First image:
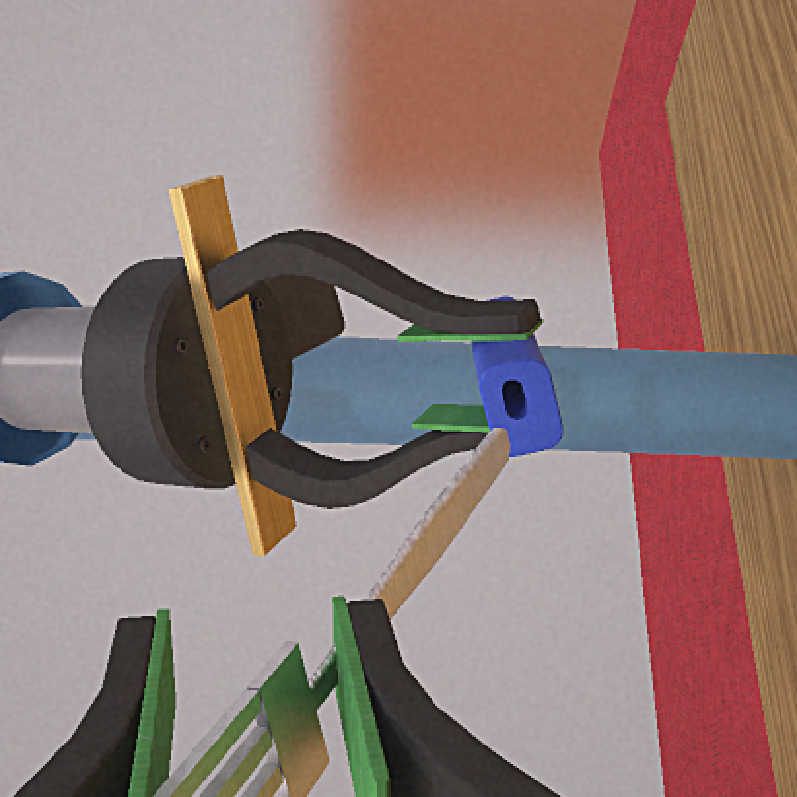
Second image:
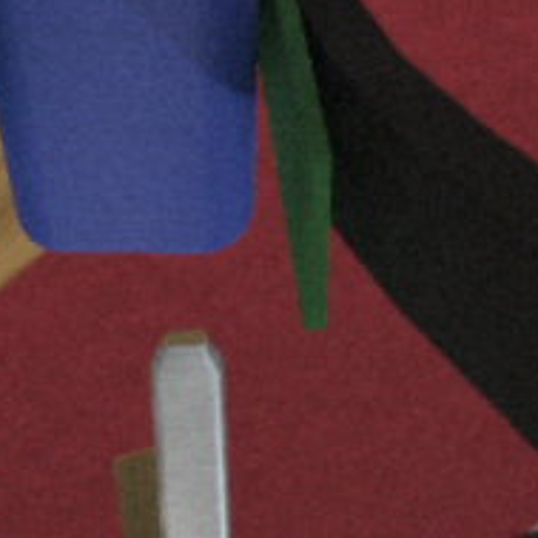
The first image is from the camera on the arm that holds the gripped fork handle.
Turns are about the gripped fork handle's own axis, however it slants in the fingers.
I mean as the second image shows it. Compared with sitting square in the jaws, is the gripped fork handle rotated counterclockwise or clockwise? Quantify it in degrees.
Clockwise, 14 degrees
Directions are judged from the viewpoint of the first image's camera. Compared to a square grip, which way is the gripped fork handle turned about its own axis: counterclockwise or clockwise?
Counterclockwise
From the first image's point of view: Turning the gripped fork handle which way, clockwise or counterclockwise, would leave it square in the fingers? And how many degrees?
Clockwise, 14 degrees
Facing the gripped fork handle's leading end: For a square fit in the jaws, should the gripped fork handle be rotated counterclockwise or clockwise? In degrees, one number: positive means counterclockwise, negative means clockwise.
14
